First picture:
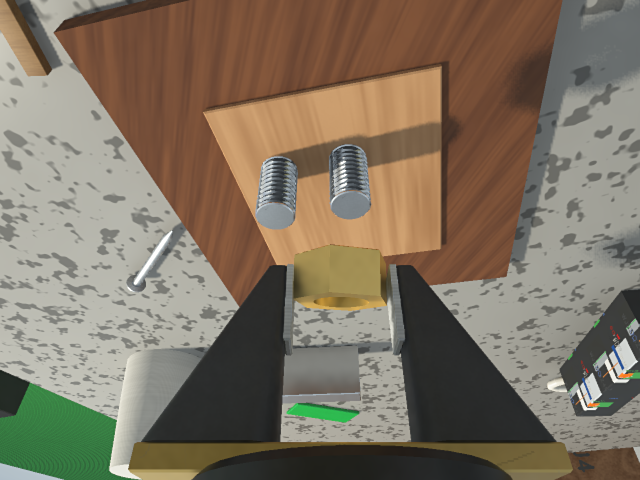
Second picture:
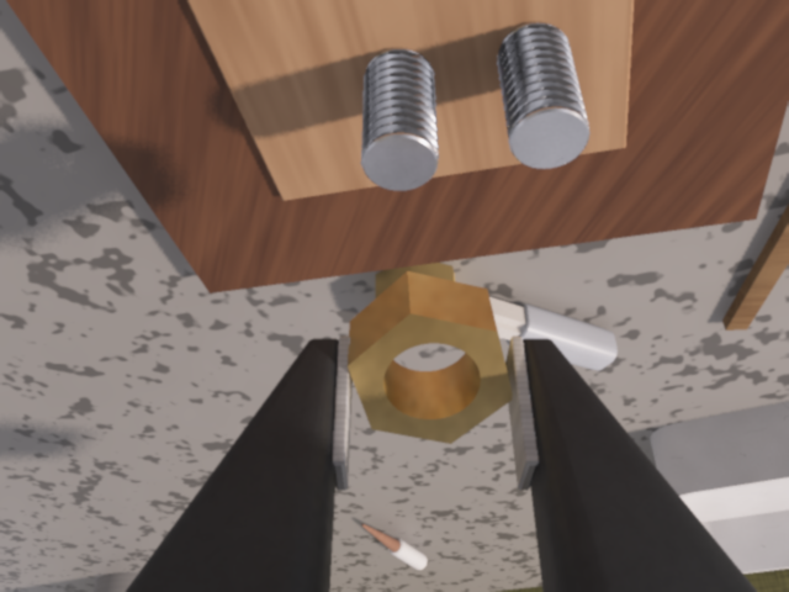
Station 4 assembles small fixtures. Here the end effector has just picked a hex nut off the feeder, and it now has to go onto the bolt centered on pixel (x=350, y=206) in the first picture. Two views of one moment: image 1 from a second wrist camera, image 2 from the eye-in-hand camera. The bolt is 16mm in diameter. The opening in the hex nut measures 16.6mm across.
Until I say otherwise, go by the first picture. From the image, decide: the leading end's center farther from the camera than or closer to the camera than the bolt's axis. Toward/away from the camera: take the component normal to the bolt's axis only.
closer
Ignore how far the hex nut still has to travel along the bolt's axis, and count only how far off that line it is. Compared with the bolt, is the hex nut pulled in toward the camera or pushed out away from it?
Pulled in
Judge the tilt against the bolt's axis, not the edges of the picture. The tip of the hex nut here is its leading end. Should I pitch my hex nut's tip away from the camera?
Yes.
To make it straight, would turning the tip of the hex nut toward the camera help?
No
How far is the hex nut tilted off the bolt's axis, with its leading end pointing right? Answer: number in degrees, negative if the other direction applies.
2.7
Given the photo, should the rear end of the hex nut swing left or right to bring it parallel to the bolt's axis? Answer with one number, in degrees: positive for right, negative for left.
2.7
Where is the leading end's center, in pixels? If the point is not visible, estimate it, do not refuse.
(341, 258)
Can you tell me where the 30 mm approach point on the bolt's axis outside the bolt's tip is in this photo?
(354, 270)
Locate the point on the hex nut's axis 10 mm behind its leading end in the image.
(341, 290)
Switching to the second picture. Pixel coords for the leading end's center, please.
(427, 336)
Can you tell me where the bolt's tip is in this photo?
(400, 165)
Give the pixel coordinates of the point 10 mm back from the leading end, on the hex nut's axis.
(430, 369)
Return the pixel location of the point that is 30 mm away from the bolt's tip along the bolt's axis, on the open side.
(401, 283)
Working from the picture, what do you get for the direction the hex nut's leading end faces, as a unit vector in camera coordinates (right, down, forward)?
[-0.02, -0.54, 0.84]
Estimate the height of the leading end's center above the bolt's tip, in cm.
3.4 cm
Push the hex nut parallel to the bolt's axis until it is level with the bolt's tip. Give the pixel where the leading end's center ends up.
(422, 204)
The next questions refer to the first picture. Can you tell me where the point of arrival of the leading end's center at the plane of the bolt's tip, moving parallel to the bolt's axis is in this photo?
(338, 184)
